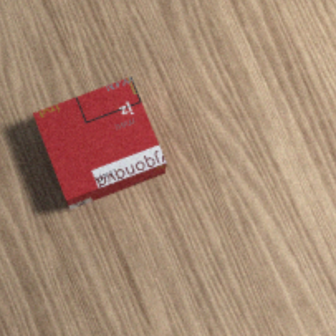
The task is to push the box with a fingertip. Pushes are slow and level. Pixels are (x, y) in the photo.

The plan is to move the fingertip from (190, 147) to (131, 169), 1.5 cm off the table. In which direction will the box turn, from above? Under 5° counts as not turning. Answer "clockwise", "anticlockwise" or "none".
clockwise
